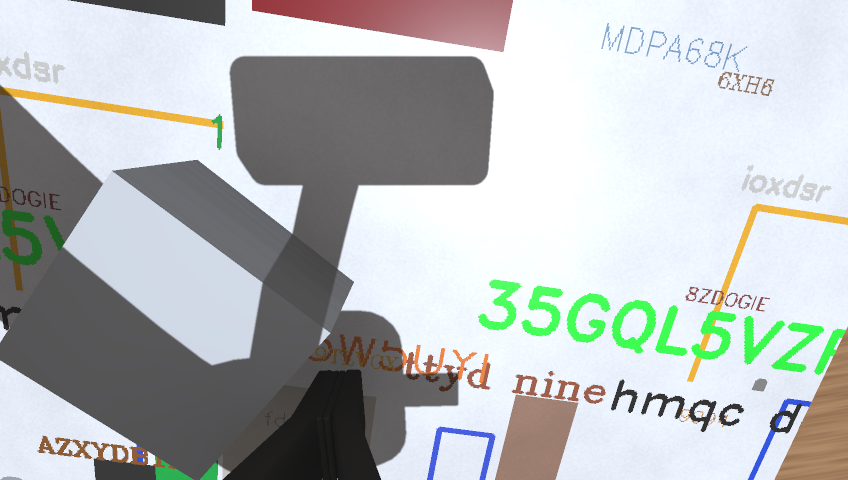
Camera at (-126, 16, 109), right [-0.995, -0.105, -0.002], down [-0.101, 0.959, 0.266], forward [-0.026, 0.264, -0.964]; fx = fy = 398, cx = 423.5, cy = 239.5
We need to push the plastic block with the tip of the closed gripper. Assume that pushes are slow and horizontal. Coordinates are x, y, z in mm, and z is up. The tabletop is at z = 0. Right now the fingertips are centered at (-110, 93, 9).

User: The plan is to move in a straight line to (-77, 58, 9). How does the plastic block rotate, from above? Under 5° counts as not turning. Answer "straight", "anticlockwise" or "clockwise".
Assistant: anticlockwise

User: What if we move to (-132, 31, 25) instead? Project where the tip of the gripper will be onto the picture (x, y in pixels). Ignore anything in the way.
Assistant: (444, 207)
